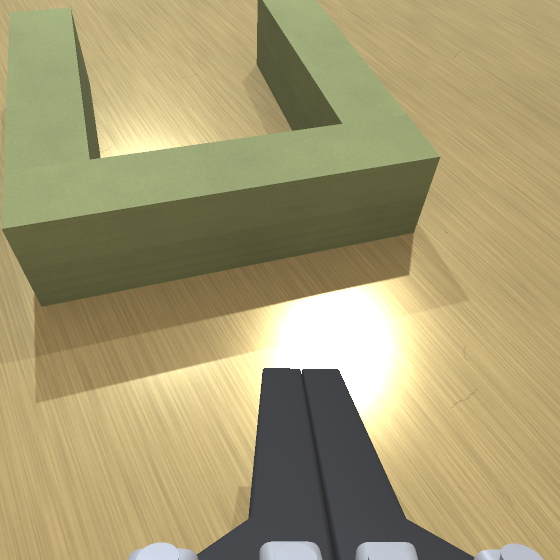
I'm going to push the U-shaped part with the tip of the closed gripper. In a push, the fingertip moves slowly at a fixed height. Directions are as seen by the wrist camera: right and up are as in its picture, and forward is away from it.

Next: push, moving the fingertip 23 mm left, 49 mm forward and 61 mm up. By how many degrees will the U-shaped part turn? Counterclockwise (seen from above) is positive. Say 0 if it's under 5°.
0
